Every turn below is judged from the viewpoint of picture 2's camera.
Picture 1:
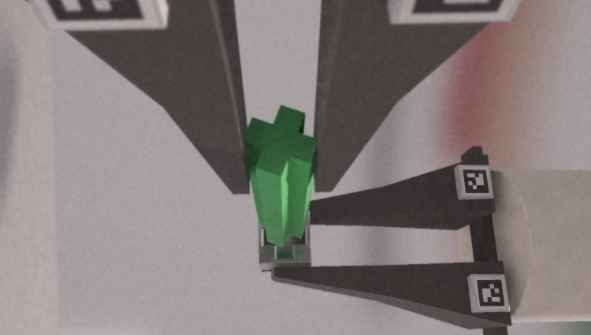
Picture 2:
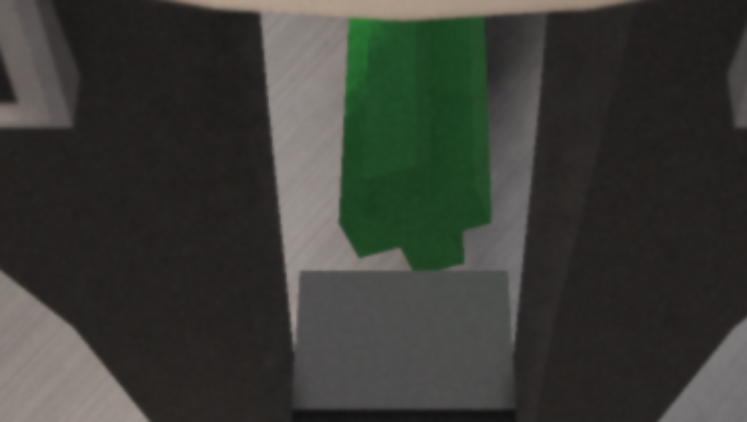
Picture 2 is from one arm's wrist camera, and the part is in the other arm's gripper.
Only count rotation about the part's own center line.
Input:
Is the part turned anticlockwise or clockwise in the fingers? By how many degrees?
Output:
Anticlockwise, 21°
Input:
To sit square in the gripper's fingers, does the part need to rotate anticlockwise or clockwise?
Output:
Clockwise
